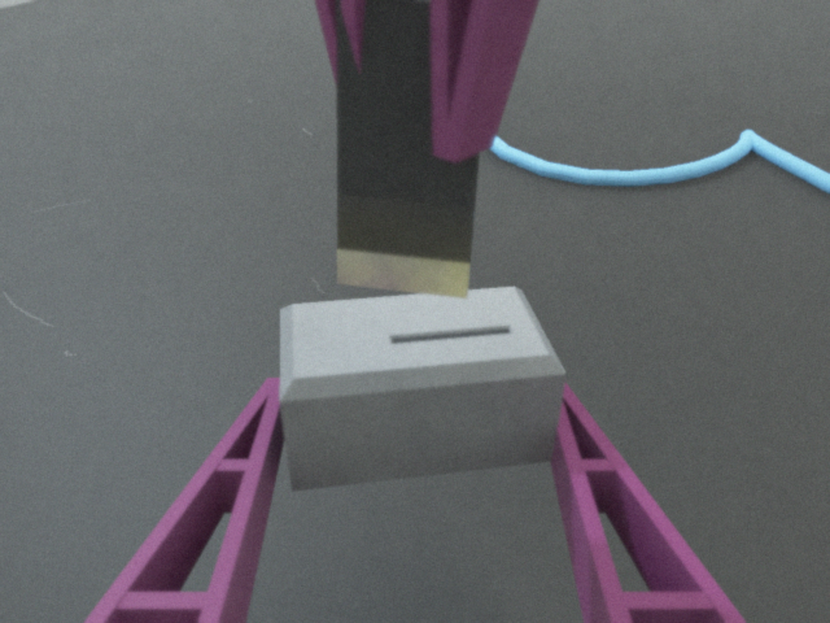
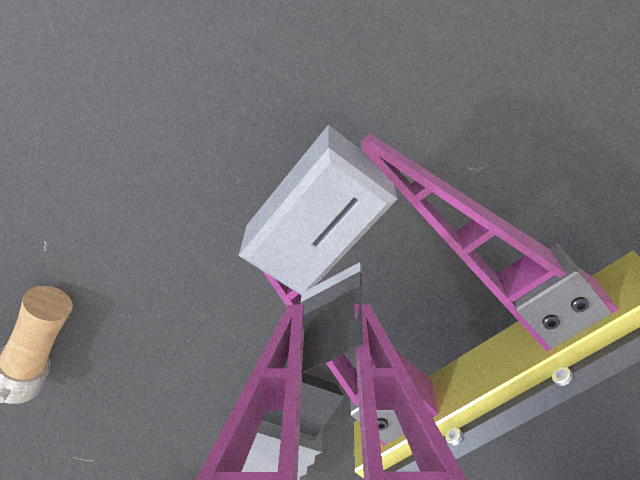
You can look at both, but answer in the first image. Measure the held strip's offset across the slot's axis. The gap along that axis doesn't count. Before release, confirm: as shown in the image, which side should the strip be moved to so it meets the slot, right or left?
Right
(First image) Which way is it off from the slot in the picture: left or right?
Left
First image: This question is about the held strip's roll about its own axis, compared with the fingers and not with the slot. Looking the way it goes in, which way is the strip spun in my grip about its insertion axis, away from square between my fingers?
Counterclockwise
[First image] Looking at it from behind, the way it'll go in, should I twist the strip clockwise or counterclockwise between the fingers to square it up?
clockwise
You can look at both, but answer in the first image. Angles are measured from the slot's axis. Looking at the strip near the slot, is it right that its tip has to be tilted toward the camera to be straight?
No
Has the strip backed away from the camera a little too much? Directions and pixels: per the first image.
No
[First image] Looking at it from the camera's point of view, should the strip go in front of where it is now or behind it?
behind
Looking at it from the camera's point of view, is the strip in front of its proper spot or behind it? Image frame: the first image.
front
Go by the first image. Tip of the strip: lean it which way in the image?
Right
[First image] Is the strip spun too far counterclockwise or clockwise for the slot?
Clockwise
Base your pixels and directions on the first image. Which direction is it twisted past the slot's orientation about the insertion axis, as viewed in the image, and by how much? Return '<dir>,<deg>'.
clockwise,19
